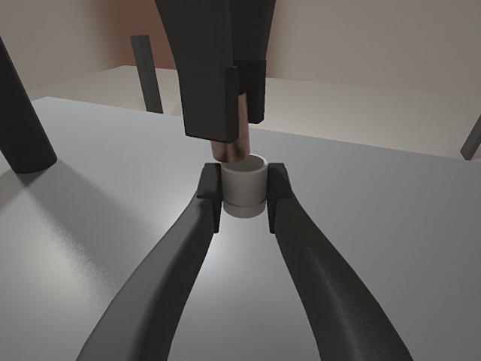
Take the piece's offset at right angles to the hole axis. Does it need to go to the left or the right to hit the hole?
right
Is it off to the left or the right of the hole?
left
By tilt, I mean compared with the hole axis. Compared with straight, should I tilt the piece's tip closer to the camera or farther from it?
Closer to the camera.
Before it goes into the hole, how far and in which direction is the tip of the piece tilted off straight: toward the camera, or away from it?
6° away from the camera
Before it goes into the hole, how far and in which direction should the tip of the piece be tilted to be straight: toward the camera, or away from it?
6° toward the camera
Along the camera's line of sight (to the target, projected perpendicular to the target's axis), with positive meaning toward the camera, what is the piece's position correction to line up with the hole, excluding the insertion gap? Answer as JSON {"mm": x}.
{"mm": 3}
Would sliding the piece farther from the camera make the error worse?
Yes
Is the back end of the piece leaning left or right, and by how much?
Left, 4°
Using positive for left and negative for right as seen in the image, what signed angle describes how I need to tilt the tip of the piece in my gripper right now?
4°
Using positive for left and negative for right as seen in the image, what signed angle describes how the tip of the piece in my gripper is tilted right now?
-4°
